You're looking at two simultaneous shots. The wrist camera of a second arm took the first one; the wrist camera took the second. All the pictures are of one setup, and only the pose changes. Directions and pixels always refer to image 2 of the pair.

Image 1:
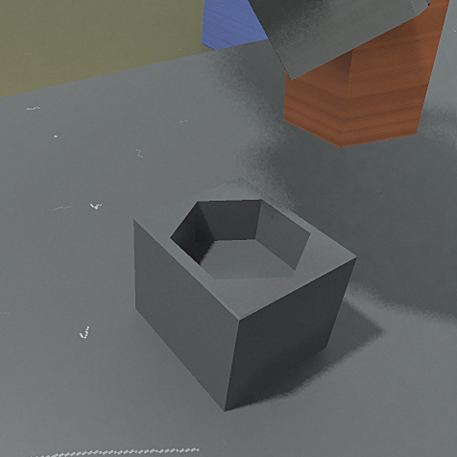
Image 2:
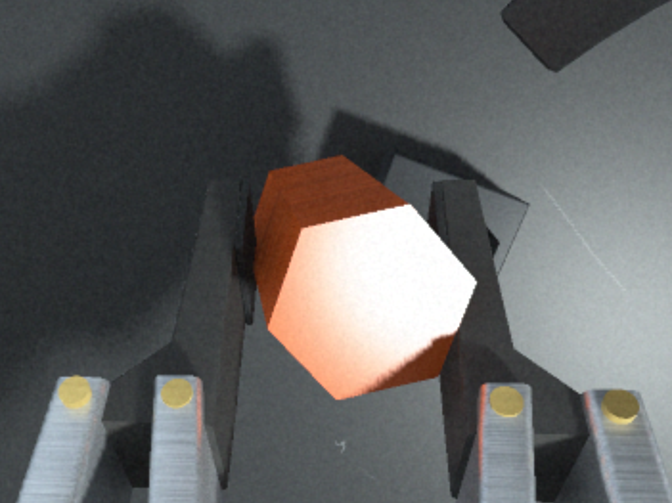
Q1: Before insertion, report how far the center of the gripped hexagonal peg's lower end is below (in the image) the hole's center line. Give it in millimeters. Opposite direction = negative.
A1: -10.6
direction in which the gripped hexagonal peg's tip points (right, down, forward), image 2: [-0.08, -0.25, 0.97]

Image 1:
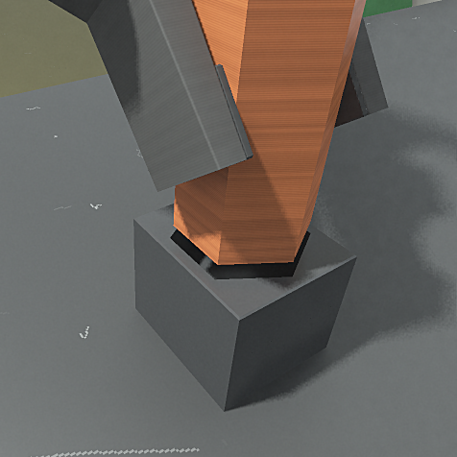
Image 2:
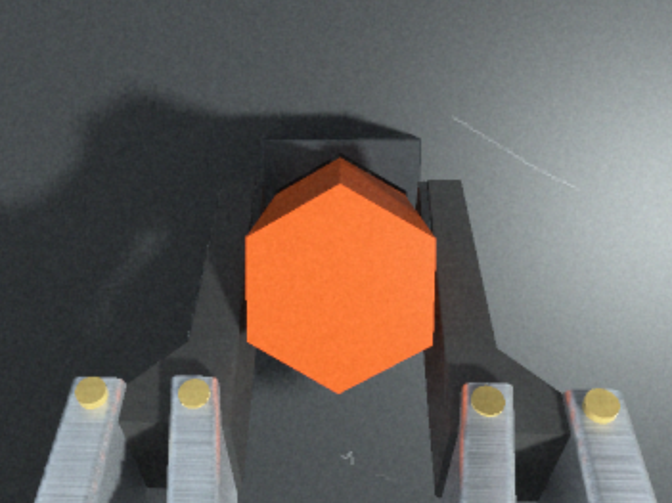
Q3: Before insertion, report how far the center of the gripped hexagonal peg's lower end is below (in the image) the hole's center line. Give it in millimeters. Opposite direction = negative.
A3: 0.0
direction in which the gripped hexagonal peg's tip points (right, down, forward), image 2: [0.10, -0.19, 0.98]

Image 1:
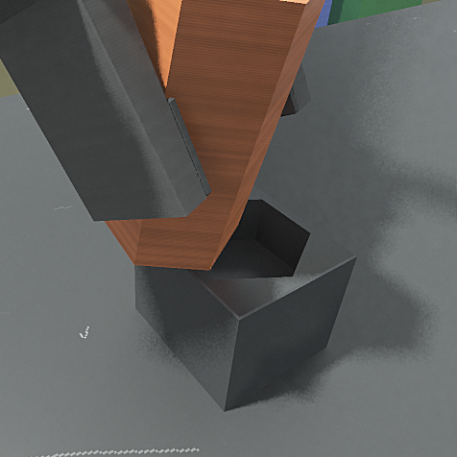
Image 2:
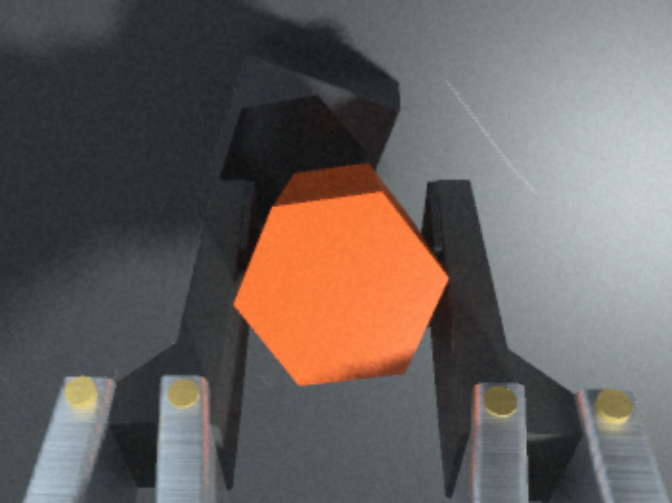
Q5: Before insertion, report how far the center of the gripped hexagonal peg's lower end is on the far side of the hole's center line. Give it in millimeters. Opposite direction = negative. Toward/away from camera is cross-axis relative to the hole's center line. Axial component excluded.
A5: 9.9
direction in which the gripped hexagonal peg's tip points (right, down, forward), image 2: [0.10, -0.19, 0.98]

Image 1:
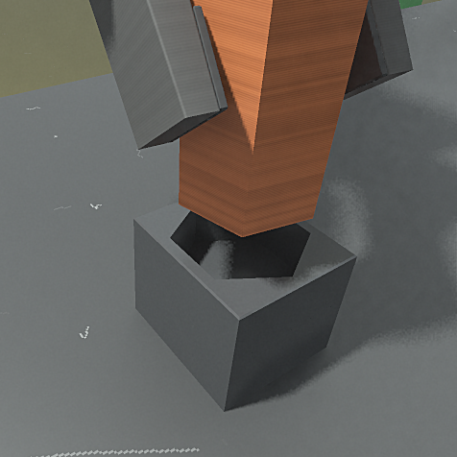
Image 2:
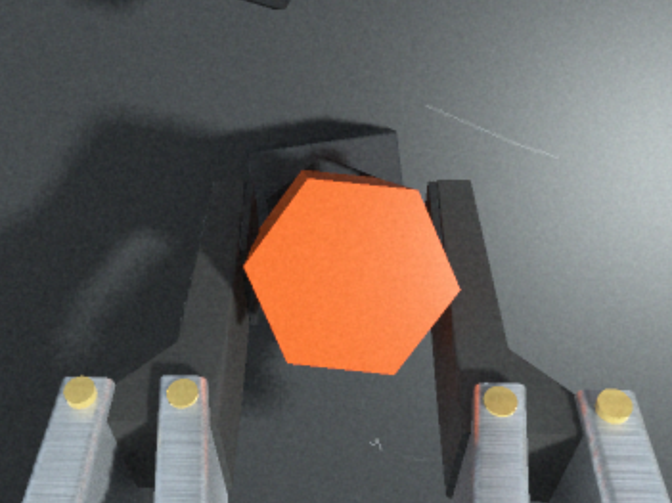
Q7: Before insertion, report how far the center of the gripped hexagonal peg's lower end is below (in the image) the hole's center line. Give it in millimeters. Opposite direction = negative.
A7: 0.3
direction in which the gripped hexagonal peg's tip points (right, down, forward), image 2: [0.03, -0.13, 0.99]
